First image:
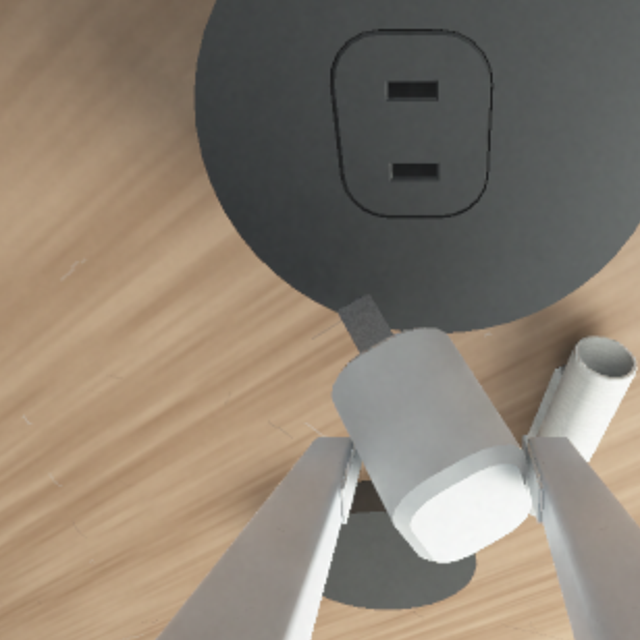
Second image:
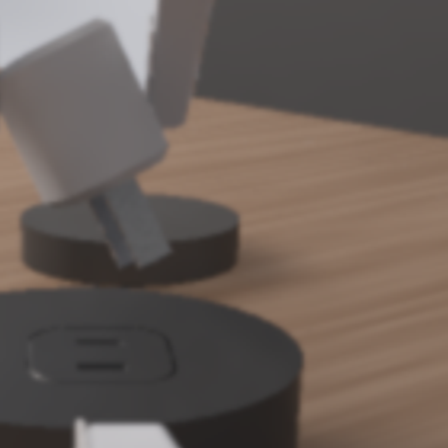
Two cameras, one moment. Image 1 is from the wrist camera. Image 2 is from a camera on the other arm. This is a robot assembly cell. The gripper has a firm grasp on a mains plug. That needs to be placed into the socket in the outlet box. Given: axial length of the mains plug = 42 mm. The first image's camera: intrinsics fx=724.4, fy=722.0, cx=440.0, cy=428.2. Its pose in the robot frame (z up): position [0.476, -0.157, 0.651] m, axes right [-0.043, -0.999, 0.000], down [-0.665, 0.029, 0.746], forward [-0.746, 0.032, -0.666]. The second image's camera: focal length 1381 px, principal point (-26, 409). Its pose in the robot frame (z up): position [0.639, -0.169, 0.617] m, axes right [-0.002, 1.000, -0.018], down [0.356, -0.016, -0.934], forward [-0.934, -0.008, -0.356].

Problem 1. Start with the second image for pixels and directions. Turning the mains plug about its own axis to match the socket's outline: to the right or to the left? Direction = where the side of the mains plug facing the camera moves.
left
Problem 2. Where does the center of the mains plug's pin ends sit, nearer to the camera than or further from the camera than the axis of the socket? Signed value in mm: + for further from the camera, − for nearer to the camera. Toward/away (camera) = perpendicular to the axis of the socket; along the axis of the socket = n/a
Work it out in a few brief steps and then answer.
The second image: tip at (145, 261), socket at (100, 353)
The first image: tip at (364, 324), socket at (413, 133)
Let g be the gap along the axis, d the offset away from the second image's camera, and s the offset to the right in the second image
s ≈ 7.4 mm
In the second image it looks 17.0 mm out along the axis: 0.95 g + 0.32 d - 0.01 s = 17.0
In the first image it looks 32.2 mm out along the axis: 0.44 g + 0.9 d + 0.02 s = 32.2
Solving: g = 7.2 mm, d = 32.1 mm
So: 32.1
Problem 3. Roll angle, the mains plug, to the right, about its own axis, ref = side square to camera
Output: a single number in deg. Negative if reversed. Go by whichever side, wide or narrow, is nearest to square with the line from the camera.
15
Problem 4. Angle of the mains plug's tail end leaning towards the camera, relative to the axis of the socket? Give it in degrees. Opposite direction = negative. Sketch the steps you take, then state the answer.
If it were straight, the mains plug would be seen about 75° from end-on
It's seen about 83° from end-on
Its tail end leans 83 - 75 = 8° further from the camera, so its tip points nearer to the camera
So: -8
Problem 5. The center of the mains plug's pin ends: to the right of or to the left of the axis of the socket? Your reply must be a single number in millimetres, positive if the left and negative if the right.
-7.4
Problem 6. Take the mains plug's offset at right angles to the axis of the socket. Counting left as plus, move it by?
7.4 mm
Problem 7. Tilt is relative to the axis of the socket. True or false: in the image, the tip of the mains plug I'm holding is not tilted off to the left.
True
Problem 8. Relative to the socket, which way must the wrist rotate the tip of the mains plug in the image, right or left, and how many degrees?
Left, 27 degrees
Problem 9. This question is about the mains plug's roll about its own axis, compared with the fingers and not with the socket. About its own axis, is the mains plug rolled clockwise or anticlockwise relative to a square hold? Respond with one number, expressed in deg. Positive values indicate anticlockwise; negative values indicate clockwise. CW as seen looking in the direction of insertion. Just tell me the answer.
13
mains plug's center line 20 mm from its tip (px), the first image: (411, 406)
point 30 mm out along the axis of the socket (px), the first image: (407, 246)
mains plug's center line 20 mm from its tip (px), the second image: (98, 162)
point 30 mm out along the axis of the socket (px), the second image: (103, 171)
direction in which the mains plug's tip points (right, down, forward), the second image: [0.45, 0.88, 0.17]
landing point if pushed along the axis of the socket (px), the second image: (144, 298)
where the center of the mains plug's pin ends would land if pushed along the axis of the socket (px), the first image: (367, 299)
